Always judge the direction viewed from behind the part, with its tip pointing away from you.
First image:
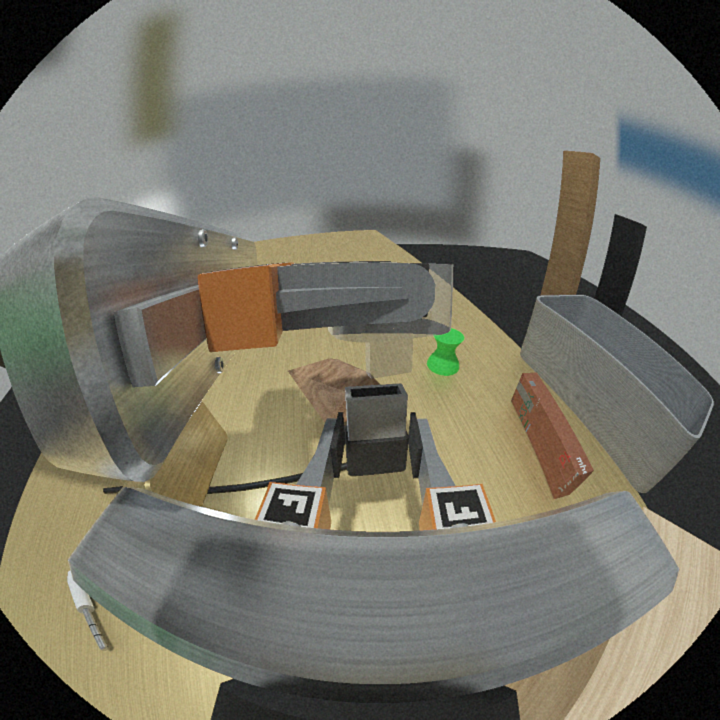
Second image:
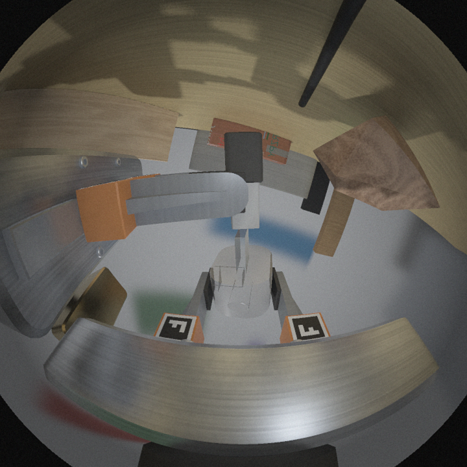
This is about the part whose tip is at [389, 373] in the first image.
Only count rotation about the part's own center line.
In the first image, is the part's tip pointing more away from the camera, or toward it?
away
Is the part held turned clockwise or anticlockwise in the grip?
anticlockwise
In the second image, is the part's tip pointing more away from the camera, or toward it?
toward
